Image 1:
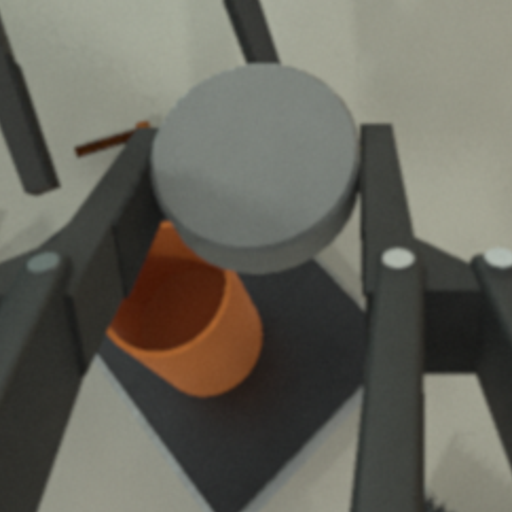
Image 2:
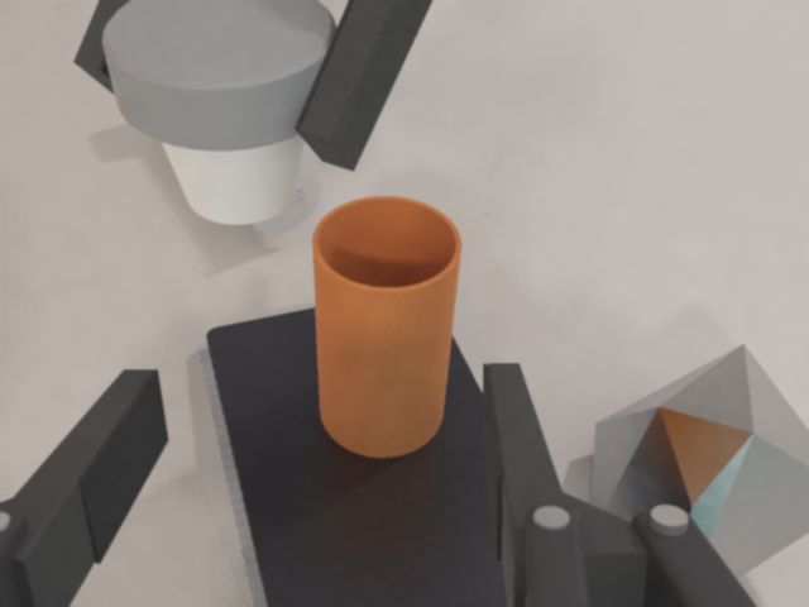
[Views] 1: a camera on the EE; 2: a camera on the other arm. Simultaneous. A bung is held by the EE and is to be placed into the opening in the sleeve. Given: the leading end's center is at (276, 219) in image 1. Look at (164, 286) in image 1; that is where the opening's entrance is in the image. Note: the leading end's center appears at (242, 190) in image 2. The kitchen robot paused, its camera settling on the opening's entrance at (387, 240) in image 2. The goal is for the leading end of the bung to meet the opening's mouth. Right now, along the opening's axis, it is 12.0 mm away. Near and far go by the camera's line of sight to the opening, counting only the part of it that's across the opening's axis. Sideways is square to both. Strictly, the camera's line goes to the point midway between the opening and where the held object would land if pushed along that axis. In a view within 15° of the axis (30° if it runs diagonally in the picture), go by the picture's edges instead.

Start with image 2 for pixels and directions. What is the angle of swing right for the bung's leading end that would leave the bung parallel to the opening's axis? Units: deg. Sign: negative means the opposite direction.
0
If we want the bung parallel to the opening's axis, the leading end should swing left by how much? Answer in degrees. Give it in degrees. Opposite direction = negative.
0
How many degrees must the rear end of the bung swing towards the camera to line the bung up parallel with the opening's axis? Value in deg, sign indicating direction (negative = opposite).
-1
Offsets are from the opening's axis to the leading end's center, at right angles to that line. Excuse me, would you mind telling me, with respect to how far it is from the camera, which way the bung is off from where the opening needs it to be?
Too far from the camera
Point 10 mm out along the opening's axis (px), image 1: (153, 274)
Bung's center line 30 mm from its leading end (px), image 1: (259, 165)
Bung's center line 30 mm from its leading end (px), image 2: (225, 62)
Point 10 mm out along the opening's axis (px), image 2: (388, 205)
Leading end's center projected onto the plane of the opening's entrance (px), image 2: (247, 233)
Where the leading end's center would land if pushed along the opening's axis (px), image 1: (281, 236)
